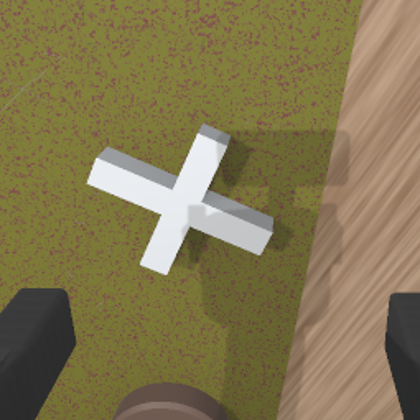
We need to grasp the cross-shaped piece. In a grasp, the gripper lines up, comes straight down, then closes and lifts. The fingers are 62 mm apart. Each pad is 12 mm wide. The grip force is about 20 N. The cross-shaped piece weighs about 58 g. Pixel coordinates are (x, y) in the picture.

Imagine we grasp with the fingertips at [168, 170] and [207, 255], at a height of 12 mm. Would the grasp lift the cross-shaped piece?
Yes
